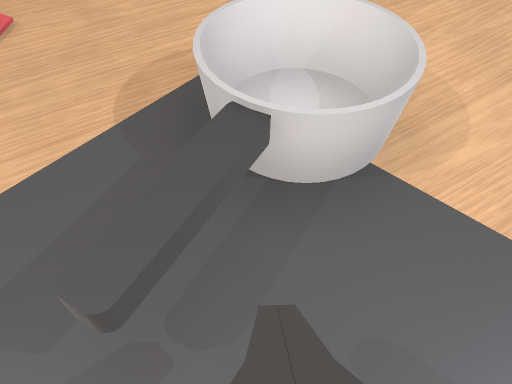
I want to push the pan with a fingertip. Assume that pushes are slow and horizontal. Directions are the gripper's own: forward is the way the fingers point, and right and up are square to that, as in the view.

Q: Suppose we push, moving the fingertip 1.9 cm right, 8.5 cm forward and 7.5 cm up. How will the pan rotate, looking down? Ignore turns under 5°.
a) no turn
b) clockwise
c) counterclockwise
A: a

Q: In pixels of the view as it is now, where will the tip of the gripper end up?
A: [301, 87]

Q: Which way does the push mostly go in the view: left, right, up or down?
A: up

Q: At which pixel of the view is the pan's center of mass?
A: [295, 99]

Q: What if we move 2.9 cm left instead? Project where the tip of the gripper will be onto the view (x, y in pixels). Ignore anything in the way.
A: [176, 322]
